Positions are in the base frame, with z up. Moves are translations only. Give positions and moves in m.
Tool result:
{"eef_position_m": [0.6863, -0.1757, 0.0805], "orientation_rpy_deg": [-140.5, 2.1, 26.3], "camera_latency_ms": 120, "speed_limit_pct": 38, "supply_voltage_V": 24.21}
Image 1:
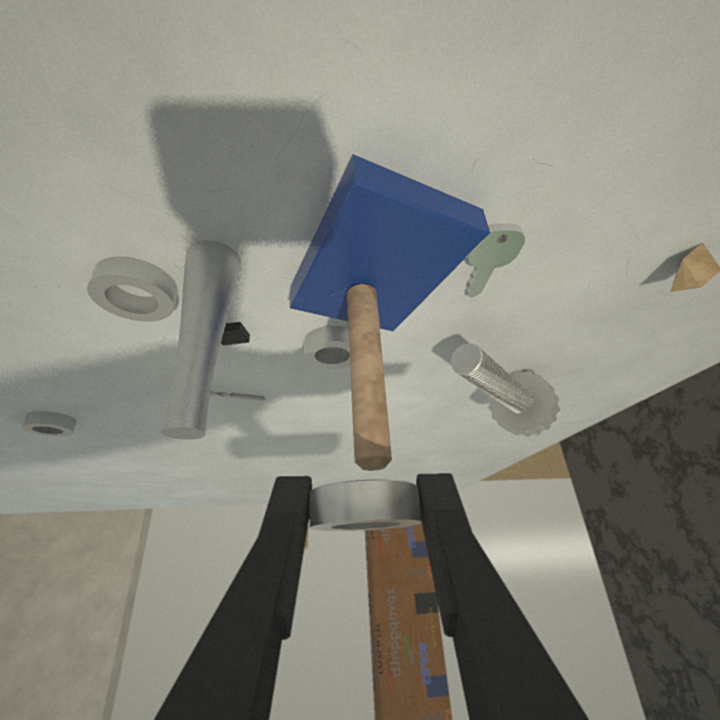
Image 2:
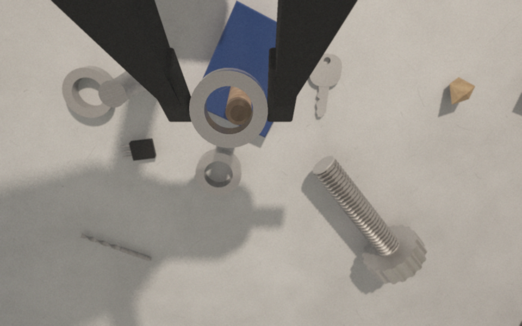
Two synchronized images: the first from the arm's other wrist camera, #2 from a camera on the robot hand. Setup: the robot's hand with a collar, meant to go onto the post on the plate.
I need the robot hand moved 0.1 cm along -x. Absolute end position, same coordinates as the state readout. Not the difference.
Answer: [0.6853, -0.1757, 0.0805]
